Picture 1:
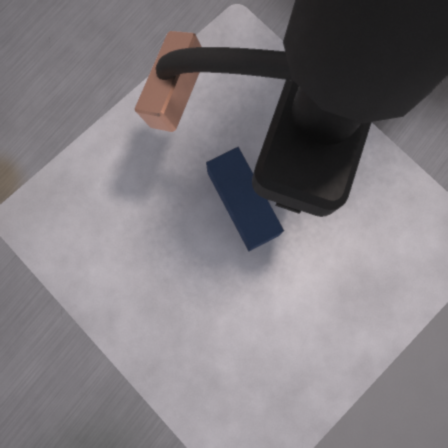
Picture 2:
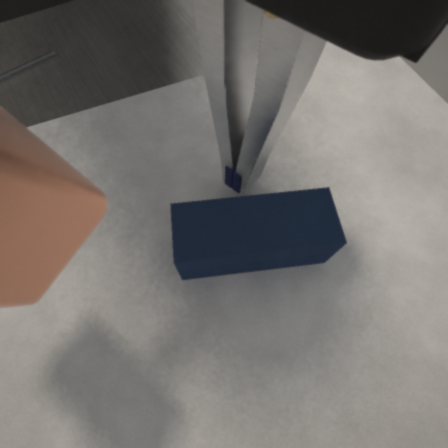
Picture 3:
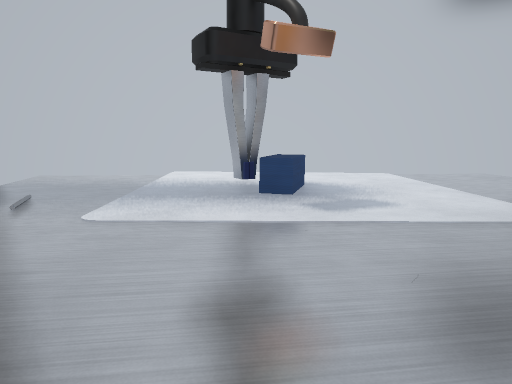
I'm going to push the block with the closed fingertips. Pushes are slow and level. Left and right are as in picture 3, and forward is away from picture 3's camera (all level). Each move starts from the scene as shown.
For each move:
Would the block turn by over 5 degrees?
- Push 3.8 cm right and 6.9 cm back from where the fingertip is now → Yes.
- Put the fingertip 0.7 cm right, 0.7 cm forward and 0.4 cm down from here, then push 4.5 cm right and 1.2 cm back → Yes.
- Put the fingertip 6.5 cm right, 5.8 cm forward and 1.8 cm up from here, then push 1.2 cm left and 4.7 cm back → No.
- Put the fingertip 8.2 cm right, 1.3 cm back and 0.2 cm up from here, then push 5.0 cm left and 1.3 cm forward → Yes.
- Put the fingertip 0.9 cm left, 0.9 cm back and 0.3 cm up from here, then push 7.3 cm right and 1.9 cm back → Yes.
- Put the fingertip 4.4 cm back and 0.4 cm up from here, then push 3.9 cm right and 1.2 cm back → Yes.
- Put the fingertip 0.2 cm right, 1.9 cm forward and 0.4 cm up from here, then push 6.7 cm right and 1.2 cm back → Yes.
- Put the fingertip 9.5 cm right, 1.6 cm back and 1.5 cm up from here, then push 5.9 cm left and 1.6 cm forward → Yes.
